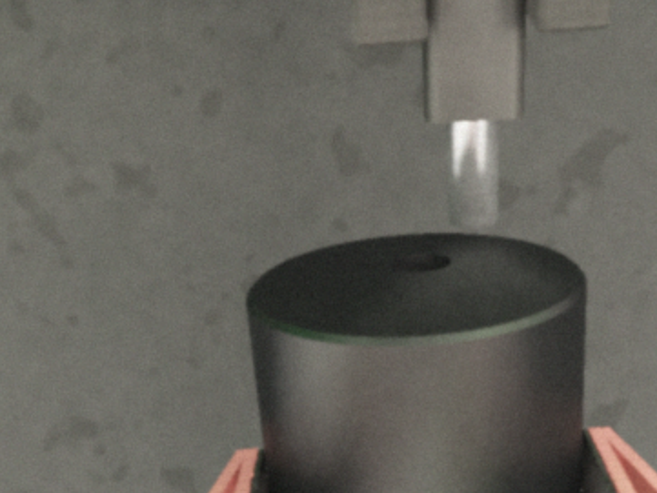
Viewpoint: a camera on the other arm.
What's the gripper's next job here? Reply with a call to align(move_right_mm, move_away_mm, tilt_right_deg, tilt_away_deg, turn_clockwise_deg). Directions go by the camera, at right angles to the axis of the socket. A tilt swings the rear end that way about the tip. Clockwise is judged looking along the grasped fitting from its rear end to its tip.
align(-6.6, -10.4, -1, 2, 0)

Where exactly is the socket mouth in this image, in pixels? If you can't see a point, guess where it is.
[421, 262]

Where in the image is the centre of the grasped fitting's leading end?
[472, 221]

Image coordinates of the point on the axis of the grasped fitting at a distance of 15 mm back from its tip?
[472, 104]

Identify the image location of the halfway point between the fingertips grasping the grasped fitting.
[474, 21]

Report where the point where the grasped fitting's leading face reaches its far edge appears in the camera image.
[471, 214]

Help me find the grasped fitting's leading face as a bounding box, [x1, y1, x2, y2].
[447, 214, 497, 228]

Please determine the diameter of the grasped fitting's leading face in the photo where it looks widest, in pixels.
50

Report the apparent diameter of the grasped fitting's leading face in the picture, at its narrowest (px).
15

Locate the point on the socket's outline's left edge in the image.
[391, 264]

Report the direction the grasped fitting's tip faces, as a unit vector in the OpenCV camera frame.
[0.06, 0.88, 0.47]

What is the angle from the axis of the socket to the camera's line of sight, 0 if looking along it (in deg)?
73

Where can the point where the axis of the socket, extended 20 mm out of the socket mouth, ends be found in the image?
[414, 95]

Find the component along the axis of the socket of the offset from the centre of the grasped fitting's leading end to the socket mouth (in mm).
2.1

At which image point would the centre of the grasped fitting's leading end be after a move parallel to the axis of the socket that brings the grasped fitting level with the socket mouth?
[472, 237]
